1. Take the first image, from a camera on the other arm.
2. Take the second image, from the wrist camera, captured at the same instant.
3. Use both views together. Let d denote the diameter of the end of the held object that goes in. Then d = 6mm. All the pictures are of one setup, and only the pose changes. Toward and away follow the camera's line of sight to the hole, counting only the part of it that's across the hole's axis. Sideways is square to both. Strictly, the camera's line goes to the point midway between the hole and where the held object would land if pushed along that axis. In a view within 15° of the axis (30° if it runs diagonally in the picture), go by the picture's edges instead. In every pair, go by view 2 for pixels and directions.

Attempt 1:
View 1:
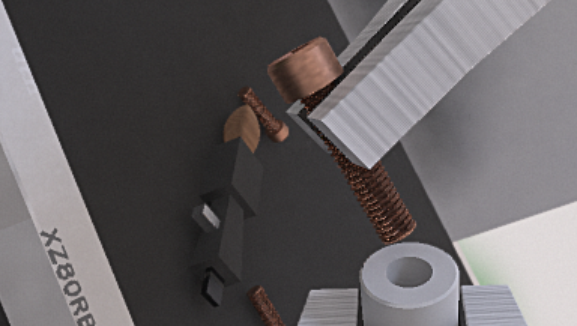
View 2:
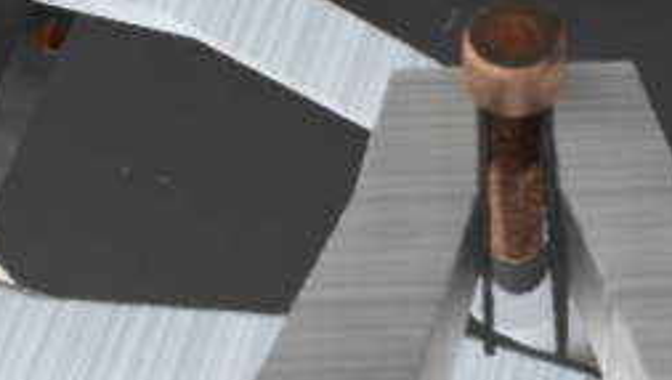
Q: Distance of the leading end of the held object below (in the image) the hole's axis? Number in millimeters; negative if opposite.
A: -0.7
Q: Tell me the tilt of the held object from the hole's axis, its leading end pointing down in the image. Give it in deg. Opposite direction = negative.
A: 20
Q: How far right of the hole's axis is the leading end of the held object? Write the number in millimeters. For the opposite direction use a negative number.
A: 1.9

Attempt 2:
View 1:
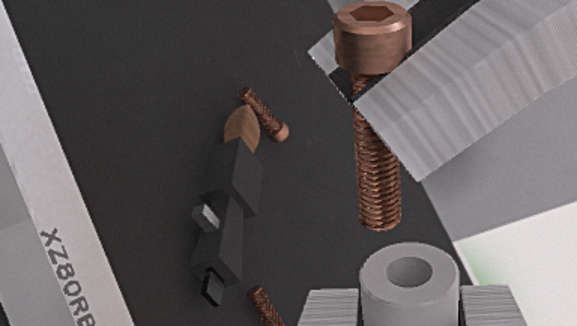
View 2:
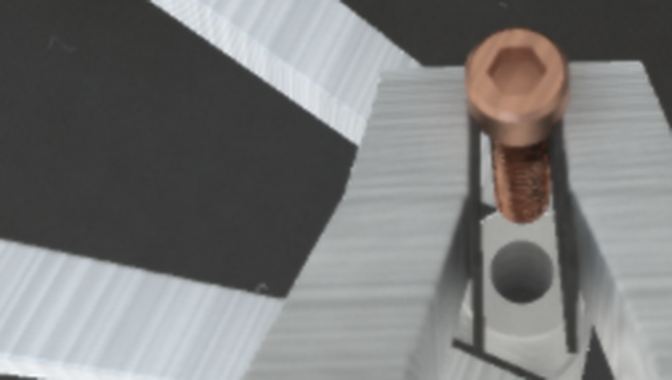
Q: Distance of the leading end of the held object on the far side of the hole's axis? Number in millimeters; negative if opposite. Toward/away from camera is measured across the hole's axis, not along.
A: 4.2
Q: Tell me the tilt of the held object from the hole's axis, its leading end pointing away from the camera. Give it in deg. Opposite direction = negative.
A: 0
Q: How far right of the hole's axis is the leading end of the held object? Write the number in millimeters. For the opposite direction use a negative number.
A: -0.4

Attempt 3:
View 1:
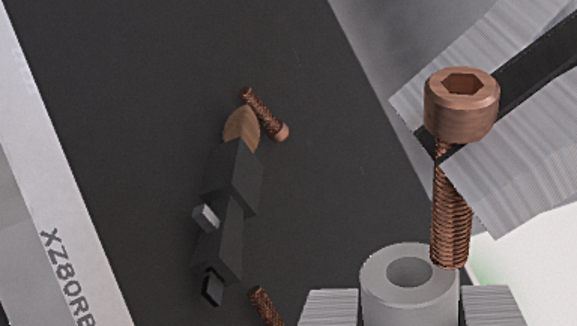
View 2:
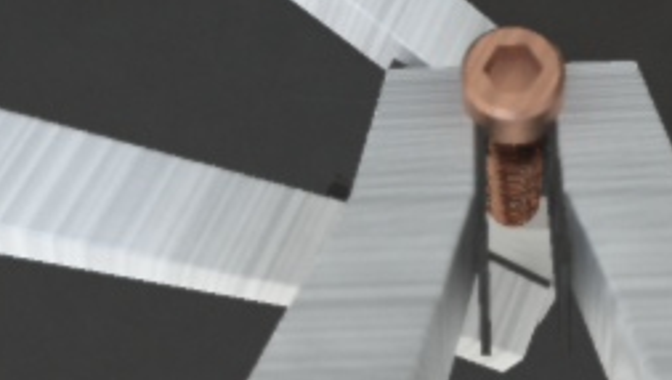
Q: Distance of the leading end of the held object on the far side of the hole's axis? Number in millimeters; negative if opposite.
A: -6.0
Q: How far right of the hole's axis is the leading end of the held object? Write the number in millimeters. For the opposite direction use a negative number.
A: -0.6
